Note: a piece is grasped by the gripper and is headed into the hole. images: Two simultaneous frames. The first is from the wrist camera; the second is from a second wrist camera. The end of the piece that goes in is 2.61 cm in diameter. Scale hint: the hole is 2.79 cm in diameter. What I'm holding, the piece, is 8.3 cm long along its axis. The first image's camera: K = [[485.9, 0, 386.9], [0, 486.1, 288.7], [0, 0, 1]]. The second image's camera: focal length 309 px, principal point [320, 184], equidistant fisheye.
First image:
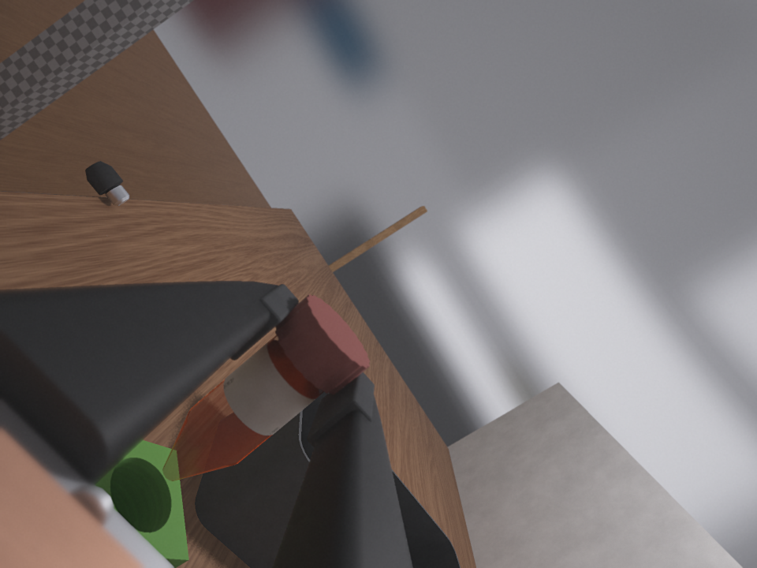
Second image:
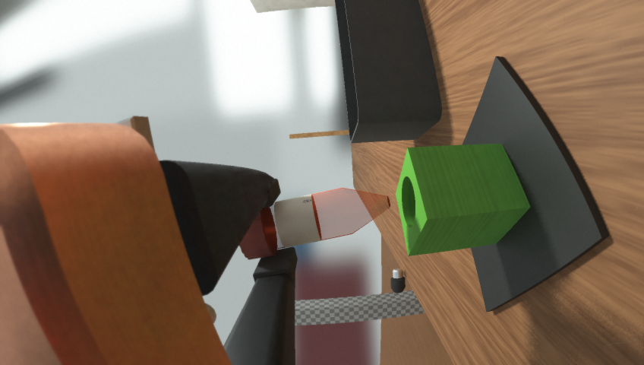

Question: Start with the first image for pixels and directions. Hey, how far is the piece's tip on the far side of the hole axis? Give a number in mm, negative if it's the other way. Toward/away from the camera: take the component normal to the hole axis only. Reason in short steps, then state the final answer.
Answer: The first image: tip at [170, 473], hole at [142, 493]
The second image: tip at [388, 201], hole at [408, 201]
Let g be the gap along the axis, d the offset away from the first image's camera, and s the offset downward in the first image
s ≈ -1.1 mm
In the first image it looks 10.4 mm out along the axis: 0.79 g + 0.62 d = 10.4
In the second image it looks 10.7 mm out along the axis: 0.96 g + 0.24 d - 0.12 s = 10.7
Solving: g = 10.0 mm, d = 4.0 mm
Answer: 4.0
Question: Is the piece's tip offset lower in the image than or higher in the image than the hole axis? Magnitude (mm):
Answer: Higher, 1.1 mm
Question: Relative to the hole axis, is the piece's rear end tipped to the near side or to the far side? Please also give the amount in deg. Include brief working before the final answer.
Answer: If it were straight, the piece would be seen about 55° from end-on
It's seen about 54° from end-on
Its rear end leans 55 - 54 = 1° to the near side, so its tip points to the far side
Answer: Near side, 1°
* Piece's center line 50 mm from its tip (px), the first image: [270, 388]
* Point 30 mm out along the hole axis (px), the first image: [210, 451]
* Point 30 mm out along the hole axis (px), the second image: [353, 206]
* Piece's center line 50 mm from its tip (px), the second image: [300, 220]
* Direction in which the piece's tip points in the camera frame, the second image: [0.98, -0.21, -0.04]
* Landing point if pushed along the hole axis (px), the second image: [406, 200]
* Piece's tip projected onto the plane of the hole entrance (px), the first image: [148, 486]
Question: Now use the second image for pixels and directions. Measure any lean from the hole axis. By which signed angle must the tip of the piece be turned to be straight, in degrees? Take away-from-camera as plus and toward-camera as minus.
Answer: +2°
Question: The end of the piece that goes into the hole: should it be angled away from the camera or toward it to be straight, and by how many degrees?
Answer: Away from the camera, 2°
